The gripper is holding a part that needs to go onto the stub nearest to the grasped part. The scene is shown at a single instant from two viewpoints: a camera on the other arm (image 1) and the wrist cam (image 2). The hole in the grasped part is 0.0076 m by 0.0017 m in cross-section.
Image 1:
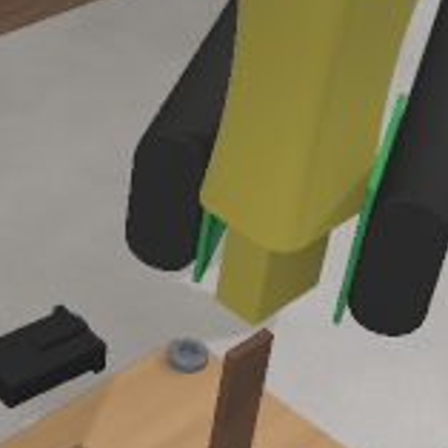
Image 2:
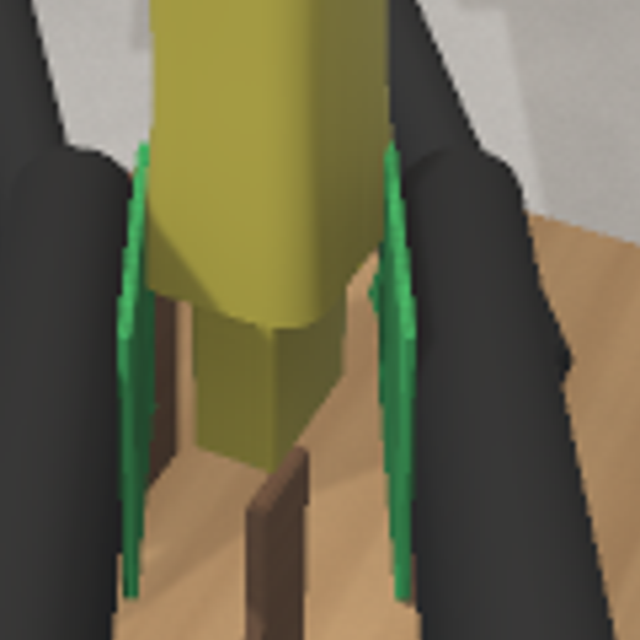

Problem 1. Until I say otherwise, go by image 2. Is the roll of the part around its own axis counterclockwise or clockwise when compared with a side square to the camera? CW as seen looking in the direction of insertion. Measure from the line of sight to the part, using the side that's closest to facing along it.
clockwise
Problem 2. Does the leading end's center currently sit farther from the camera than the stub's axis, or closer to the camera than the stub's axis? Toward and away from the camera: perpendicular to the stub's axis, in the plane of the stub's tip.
closer
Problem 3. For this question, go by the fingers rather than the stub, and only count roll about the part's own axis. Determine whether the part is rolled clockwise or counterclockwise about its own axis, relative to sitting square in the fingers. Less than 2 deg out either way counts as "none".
clockwise
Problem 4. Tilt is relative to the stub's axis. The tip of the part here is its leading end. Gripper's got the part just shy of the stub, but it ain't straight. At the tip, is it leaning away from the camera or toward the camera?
Toward
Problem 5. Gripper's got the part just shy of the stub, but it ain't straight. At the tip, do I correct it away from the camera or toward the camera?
Away
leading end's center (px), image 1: (266,292)
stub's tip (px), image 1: (250,340)
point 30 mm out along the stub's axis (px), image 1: (290,131)
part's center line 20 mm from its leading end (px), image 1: (295,155)
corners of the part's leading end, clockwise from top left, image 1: (212,300), (279,259), (319,285), (253,329)
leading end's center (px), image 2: (271,410)
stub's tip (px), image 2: (278,474)
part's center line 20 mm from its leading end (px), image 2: (271,165)
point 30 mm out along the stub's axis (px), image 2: (287,120)
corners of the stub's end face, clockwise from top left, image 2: (291,439), (309,445), (265,510), (246,503)
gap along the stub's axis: 6.8 mm
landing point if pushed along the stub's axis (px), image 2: (269,486)
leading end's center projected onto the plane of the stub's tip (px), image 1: (258,336)
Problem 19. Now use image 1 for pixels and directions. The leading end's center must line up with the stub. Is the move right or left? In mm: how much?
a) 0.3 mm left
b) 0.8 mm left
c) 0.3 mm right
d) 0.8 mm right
b
